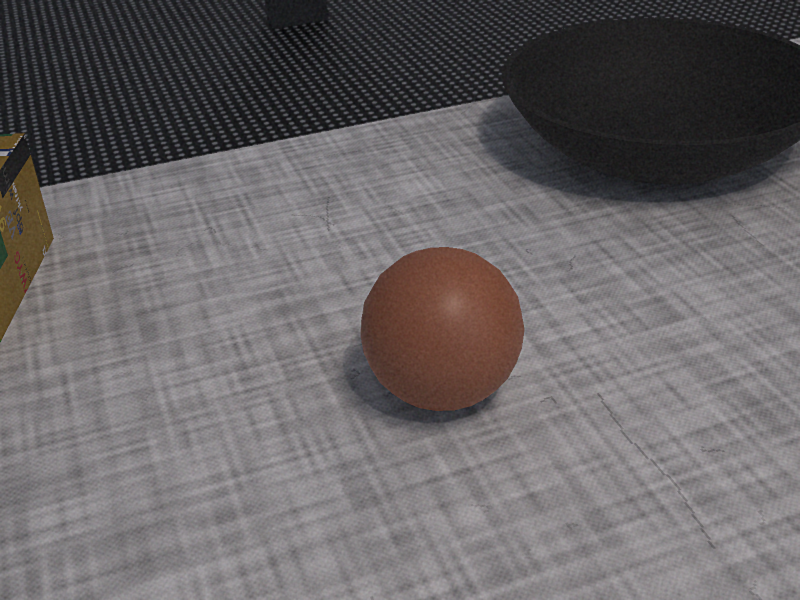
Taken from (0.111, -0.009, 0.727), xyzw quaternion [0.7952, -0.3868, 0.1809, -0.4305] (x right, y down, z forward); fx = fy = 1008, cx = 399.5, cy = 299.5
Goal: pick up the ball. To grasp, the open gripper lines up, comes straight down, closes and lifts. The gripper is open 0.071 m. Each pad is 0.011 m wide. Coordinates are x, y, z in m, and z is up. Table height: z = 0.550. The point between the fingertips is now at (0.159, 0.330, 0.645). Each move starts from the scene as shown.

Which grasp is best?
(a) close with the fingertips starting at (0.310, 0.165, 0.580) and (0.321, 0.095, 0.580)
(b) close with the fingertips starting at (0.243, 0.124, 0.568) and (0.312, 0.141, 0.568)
(b)
